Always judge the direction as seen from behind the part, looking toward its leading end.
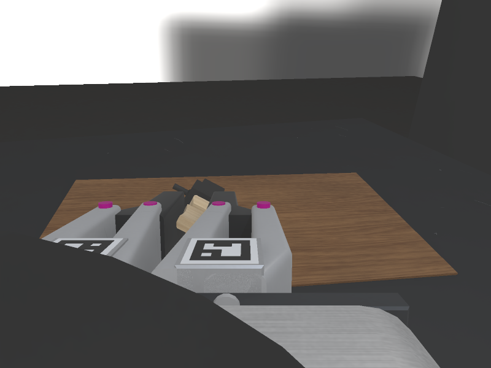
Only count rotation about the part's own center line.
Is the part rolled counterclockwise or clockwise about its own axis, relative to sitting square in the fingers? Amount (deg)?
clockwise, 28.3°

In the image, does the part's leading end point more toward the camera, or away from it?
away
